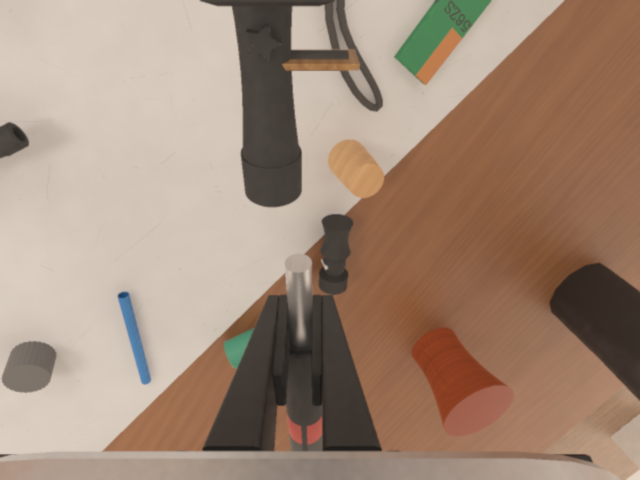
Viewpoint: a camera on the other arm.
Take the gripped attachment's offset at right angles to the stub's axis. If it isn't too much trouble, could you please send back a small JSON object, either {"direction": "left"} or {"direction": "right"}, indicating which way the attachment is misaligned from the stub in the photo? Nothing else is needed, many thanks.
{"direction": "left"}

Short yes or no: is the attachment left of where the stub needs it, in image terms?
Yes

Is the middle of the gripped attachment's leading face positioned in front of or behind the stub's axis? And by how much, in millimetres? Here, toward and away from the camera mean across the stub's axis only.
3.7 mm in front

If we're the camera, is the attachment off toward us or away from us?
toward us
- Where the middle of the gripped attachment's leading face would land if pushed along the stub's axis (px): (281, 275)
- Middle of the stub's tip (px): (298, 262)

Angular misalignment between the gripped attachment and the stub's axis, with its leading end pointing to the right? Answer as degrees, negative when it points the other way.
-1.2

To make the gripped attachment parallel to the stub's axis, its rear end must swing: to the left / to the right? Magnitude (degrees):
1.2 degrees left
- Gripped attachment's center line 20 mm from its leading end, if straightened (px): (264, 89)
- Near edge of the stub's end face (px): (299, 272)
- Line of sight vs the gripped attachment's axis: 53.9 degrees
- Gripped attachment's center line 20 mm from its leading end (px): (267, 90)
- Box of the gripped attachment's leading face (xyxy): [245, 174, 301, 208]
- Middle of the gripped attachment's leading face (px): (273, 190)
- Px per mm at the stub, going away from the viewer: 3.0
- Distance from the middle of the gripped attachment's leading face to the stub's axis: 5.6 mm
